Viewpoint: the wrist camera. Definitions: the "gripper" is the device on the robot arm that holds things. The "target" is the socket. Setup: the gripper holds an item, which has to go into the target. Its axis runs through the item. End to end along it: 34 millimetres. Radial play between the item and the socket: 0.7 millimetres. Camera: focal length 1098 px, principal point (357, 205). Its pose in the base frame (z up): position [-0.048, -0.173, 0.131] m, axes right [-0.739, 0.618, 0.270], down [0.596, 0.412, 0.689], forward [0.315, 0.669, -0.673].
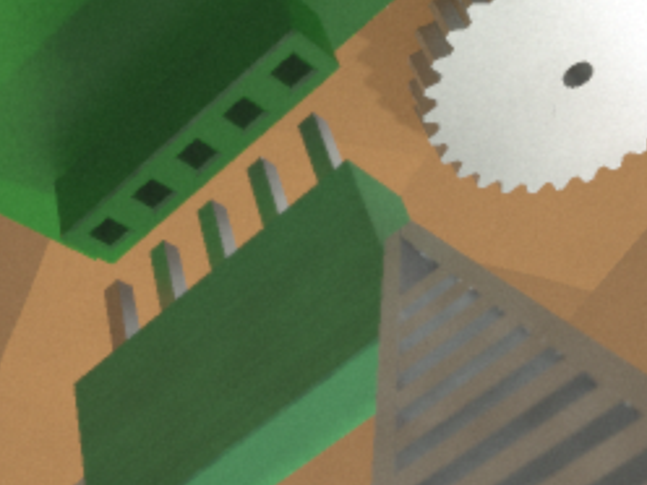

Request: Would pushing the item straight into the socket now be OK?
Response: Yes. It's lined up and straight, so guide it straight in.
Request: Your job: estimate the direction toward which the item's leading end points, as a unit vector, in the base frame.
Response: [0.00, 0.00, -1.00]
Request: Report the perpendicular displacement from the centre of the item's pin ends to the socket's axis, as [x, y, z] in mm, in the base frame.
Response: [0.3, 0.3, 0.0]
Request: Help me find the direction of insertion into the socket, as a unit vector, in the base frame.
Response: [0.00, 0.00, -1.00]
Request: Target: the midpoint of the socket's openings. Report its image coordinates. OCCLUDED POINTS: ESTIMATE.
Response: (197, 157)
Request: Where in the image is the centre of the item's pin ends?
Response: (211, 209)
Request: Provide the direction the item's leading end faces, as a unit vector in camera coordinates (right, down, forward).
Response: [-0.26, -0.69, 0.67]
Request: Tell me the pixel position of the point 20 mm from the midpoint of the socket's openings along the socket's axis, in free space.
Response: (228, 277)
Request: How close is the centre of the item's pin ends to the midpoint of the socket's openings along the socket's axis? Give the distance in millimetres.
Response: 9.6 mm
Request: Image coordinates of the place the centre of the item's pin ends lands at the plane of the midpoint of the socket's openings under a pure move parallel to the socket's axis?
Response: (197, 154)
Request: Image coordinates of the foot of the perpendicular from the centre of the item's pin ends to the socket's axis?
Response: (211, 211)
